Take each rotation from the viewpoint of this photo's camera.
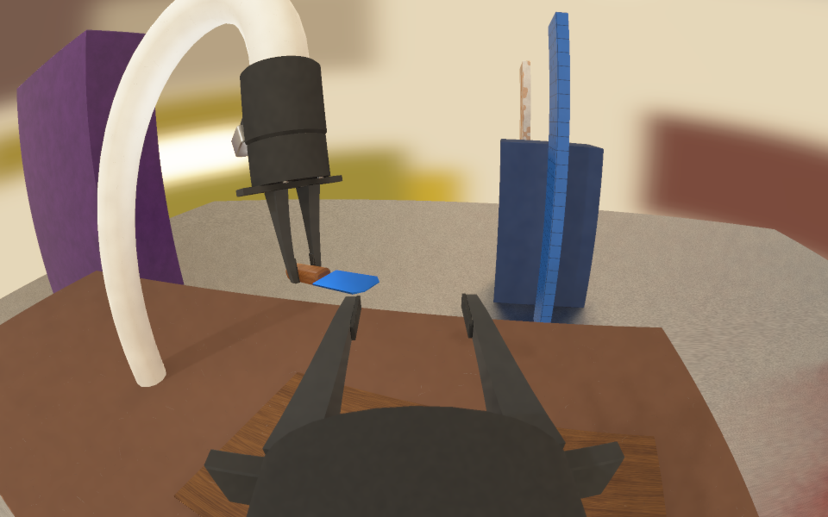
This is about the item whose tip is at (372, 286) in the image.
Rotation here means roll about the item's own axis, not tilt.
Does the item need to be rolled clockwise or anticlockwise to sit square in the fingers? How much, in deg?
11° clockwise

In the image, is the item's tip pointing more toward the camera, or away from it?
toward
